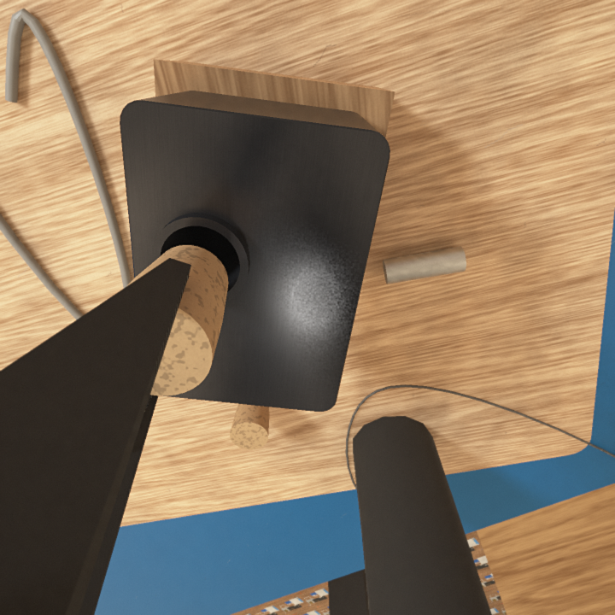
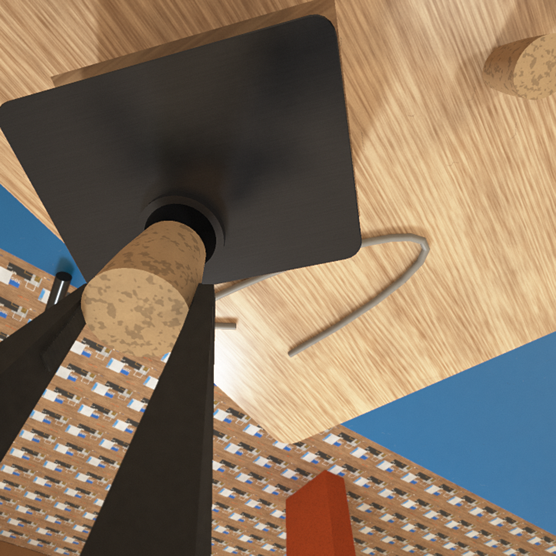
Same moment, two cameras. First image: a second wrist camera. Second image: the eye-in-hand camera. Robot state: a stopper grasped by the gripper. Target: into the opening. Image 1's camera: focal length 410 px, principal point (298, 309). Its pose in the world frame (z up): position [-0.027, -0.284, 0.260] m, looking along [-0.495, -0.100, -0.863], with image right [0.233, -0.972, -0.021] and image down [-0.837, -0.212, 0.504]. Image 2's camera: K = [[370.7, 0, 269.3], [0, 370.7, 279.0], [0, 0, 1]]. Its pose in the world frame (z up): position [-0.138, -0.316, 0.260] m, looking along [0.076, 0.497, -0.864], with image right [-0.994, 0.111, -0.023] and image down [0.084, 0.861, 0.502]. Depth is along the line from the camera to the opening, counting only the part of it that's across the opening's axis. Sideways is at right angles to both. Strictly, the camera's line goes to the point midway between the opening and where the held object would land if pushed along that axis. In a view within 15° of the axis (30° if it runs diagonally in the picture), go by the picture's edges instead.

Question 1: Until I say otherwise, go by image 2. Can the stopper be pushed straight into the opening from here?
Yes. It's lined up and straight, so slide it straight in.
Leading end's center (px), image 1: (191, 279)
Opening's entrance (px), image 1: (200, 264)
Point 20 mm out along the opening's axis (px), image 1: (185, 290)
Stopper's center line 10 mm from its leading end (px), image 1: (183, 293)
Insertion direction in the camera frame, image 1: [0.02, -0.50, 0.86]
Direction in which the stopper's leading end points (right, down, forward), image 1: [0.02, -0.50, 0.86]
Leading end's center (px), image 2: (172, 251)
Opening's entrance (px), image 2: (180, 238)
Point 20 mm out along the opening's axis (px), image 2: (166, 261)
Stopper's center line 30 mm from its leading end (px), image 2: (147, 296)
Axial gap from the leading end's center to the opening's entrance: 12.1 mm
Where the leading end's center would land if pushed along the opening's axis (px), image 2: (180, 238)
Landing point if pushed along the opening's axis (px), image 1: (200, 264)
